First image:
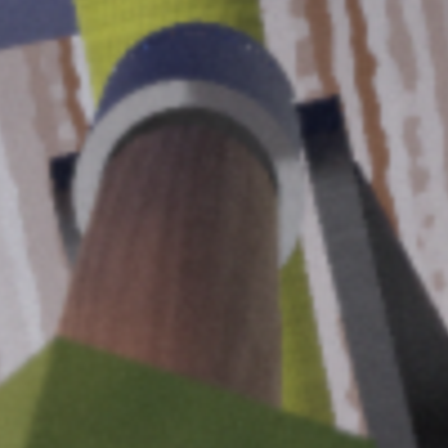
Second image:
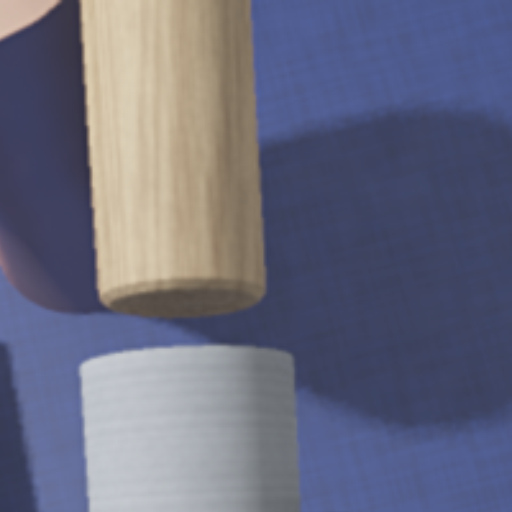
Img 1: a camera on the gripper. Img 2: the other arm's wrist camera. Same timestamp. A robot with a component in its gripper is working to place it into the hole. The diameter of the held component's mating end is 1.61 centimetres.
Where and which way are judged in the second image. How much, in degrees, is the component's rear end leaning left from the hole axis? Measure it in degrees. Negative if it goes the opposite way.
0
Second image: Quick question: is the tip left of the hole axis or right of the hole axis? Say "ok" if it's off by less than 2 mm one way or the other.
ok
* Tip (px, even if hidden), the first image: [186, 217]
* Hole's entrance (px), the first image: [189, 198]
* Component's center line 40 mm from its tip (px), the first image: [165, 373]
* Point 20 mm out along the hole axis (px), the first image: [180, 264]
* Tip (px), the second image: [183, 303]
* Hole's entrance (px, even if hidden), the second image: [187, 363]
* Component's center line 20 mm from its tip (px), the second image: [171, 92]
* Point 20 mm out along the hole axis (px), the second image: [175, 154]
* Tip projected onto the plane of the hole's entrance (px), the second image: [187, 363]
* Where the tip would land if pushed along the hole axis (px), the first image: [189, 199]
